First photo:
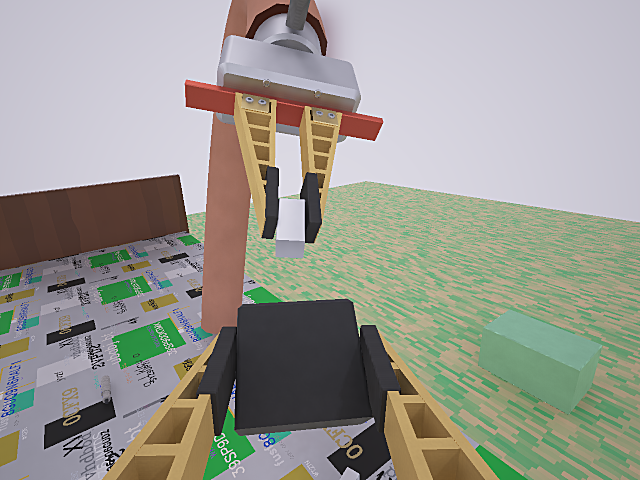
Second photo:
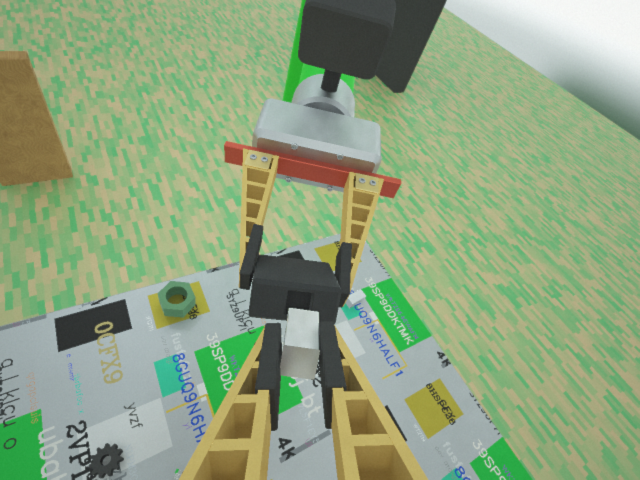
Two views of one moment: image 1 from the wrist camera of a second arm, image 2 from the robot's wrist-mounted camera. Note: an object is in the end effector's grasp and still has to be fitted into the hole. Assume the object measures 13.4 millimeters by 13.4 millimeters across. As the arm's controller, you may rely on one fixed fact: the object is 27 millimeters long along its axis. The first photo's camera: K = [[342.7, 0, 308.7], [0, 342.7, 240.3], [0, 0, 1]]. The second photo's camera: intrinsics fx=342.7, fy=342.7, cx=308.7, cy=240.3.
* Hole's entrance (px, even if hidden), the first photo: x=290, y=310
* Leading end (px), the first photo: x=289, y=249
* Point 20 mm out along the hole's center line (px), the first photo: x=288, y=269
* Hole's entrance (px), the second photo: x=299, y=304
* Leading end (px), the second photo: x=301, y=323
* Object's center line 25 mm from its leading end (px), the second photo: x=299, y=359
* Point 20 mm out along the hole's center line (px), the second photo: x=301, y=322
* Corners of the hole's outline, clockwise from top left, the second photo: x=288, y=290, x=313, y=293, x=309, y=317, x=284, y=314
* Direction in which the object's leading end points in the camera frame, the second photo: [0.02, -0.31, 0.95]
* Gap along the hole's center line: 29 mm
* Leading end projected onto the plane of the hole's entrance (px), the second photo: x=297, y=296
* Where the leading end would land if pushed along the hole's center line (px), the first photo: x=293, y=306
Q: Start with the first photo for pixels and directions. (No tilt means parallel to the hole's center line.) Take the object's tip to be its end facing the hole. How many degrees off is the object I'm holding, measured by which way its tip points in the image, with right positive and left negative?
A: -5°
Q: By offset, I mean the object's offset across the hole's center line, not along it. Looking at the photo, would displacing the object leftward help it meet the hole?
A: Yes
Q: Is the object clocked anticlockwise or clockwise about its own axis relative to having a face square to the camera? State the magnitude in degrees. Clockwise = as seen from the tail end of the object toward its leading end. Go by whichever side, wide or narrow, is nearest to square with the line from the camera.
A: Anticlockwise, 1°
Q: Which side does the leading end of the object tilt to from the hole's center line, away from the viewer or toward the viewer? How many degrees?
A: Toward, 5°
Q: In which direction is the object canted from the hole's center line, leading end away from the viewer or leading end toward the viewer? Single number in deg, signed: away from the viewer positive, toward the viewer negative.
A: -5
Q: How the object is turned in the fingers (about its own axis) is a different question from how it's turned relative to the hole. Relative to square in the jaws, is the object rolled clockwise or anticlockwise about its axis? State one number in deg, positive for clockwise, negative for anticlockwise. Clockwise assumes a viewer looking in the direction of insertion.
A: 9
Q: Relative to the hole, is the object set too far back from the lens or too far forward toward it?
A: Too far forward toward the lens, 4 mm.
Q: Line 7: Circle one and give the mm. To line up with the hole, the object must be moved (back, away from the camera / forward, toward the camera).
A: Back, away from the camera, 4 mm
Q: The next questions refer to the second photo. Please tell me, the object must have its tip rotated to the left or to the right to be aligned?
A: To the left.
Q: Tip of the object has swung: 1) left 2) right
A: 2
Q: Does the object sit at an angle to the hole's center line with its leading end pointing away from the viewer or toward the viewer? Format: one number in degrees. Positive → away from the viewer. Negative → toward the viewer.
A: -3
